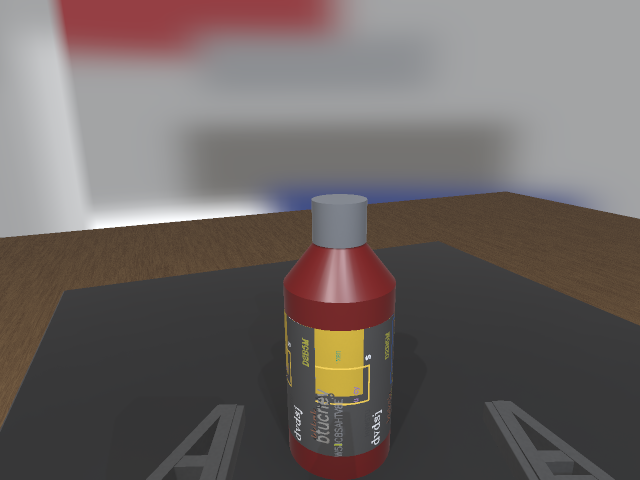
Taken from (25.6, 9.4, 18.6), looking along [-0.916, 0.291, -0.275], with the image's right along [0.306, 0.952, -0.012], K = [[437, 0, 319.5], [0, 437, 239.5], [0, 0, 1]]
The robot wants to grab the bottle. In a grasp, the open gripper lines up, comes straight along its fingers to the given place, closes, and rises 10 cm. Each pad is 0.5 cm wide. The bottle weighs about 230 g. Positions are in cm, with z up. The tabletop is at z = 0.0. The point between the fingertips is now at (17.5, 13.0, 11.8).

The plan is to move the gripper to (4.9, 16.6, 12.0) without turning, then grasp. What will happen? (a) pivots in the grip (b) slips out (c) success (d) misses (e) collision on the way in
c
